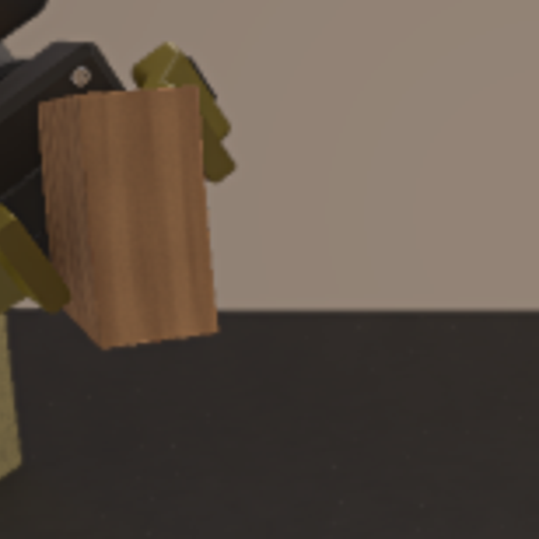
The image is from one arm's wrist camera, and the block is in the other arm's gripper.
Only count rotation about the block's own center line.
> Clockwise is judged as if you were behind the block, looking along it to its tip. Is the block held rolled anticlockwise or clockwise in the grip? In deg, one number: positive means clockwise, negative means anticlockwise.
-32
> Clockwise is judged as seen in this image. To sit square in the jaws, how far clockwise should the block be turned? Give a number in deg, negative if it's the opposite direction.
-32
